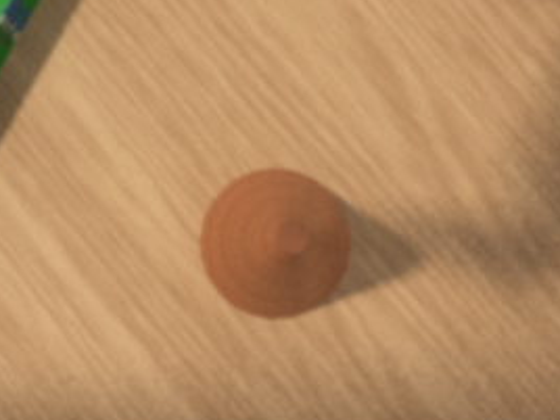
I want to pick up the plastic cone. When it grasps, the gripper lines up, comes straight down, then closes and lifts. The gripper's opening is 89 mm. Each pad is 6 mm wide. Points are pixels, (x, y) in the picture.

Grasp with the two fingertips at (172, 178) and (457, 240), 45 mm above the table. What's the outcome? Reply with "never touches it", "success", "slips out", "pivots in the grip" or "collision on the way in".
slips out
